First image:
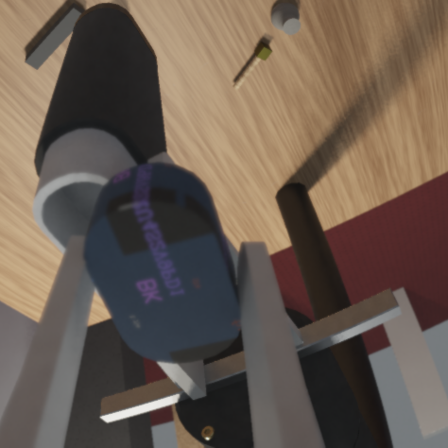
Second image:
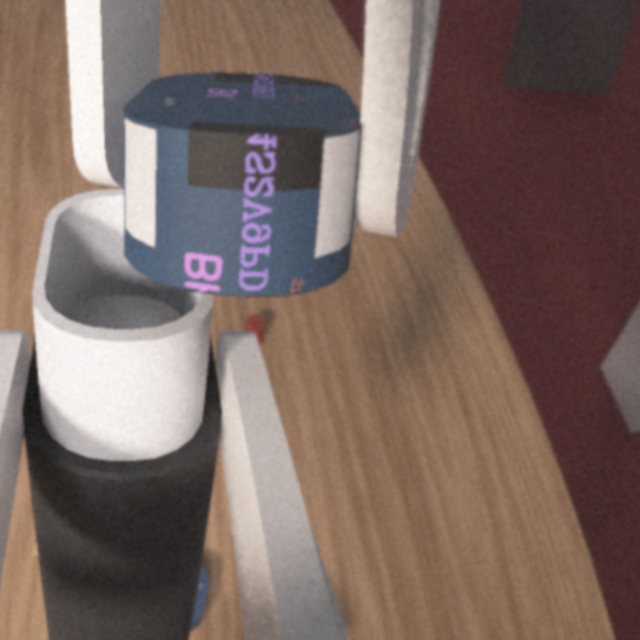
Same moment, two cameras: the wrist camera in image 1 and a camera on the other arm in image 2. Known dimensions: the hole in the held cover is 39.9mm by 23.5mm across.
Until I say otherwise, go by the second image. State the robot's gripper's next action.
Tilt the held cover's tail end 9° toward the camera, pivoting on its leading end. Twist it 11° counterclockwise, as seen from its tail end. Move the held cover 15.1 mm left and 3.7 mm away from the camera. Then slide it straight on.
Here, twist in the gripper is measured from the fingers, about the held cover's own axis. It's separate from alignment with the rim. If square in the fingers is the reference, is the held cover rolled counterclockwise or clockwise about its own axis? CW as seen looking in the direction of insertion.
Counterclockwise
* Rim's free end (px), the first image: x=102, y=237
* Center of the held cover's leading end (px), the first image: x=167, y=246
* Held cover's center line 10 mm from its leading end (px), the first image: x=166, y=273
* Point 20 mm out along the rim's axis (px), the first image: x=98, y=300
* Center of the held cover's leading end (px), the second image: x=240, y=226
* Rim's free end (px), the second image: x=123, y=252
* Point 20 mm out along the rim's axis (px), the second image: x=123, y=113
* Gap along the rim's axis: 6.9 mm
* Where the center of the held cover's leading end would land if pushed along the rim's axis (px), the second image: x=236, y=272
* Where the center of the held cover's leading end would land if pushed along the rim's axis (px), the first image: x=166, y=226
